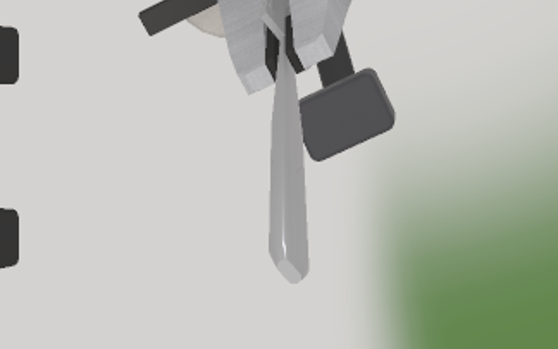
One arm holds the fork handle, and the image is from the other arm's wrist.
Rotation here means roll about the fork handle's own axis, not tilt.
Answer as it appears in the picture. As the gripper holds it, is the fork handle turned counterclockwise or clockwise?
Counterclockwise

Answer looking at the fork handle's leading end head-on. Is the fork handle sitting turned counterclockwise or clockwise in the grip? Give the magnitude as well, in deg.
Counterclockwise, 11.7°

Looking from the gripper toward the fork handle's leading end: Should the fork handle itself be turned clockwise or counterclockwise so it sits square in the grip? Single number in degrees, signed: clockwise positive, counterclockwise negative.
-11.7

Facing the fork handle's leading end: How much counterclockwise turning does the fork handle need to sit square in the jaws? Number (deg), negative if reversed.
-11.7

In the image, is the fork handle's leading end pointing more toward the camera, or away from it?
Toward
